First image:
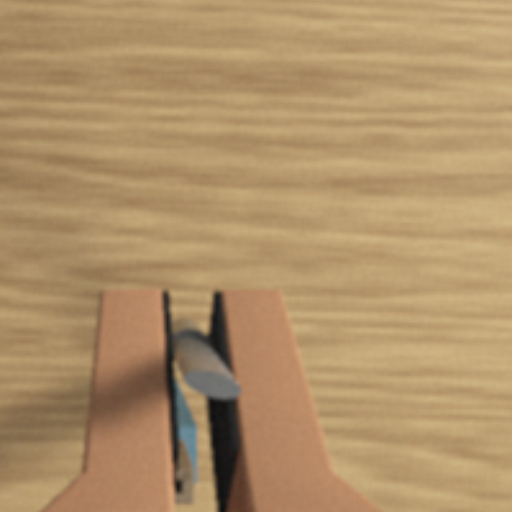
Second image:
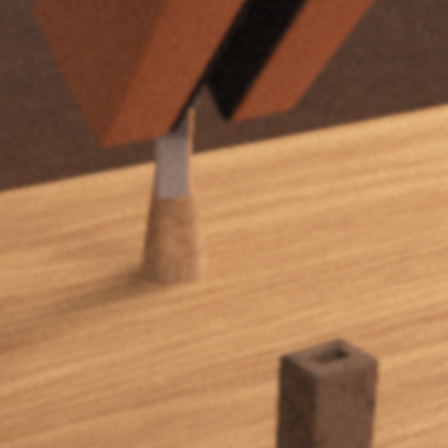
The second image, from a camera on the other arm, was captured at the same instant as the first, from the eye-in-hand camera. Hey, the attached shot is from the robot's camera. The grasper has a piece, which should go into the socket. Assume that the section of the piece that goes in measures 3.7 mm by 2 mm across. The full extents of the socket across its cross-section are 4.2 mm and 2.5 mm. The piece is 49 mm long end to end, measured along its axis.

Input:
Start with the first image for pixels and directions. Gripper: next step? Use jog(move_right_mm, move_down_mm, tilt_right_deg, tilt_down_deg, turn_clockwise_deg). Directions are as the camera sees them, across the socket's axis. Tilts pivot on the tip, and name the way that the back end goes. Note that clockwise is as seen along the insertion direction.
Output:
jog(-0.2, 32.2, 0, -1, -15)

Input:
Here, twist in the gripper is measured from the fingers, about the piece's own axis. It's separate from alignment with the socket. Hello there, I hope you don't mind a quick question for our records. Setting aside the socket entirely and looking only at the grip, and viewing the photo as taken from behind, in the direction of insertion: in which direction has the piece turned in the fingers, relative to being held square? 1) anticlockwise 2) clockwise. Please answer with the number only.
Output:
2

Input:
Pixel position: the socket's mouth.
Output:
(171, 487)

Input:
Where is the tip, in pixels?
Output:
(178, 326)

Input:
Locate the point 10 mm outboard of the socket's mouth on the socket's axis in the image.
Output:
(176, 505)

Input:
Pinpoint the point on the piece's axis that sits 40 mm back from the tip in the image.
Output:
(204, 370)

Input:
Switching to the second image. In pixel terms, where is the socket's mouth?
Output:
(329, 356)

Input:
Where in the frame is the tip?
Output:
(171, 194)

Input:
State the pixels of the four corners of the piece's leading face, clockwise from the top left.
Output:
(154, 193), (183, 190), (188, 196), (159, 199)

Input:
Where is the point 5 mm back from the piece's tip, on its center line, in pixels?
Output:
(171, 154)

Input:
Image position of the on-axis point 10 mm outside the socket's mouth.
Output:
(334, 269)

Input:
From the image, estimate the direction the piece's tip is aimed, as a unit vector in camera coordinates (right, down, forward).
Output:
[-0.01, 0.83, 0.56]

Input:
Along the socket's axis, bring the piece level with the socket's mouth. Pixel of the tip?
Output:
(171, 261)

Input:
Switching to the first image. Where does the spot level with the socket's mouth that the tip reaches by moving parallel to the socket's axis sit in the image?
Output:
(174, 321)

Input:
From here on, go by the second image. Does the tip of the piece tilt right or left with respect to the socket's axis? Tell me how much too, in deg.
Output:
0 degrees

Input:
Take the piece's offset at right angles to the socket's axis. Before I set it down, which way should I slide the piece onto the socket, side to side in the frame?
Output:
Right

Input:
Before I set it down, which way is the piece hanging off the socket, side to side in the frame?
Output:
Left
